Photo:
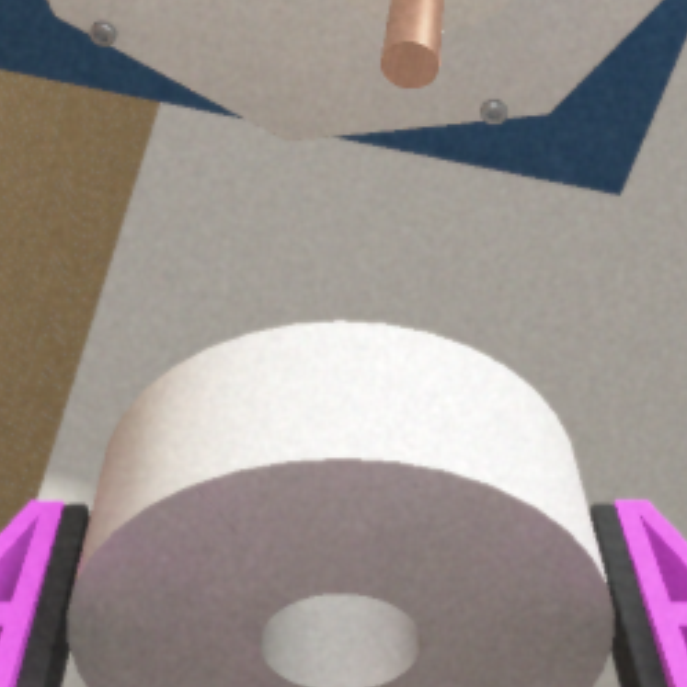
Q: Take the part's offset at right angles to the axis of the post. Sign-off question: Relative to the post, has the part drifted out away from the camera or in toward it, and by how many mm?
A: Out away from the camera, 1.4 mm

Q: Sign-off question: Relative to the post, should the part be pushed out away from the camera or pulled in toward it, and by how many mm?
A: In toward the camera, 1.4 mm

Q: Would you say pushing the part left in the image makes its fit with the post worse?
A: Yes

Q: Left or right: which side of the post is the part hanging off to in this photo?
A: left

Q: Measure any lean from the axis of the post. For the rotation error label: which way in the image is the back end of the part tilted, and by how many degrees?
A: Right, 8°

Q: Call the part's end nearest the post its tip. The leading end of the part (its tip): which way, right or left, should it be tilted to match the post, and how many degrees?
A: Right, 8°

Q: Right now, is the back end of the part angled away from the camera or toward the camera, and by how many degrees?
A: Toward the camera, 7 degrees

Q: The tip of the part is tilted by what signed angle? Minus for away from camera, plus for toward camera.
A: -7°
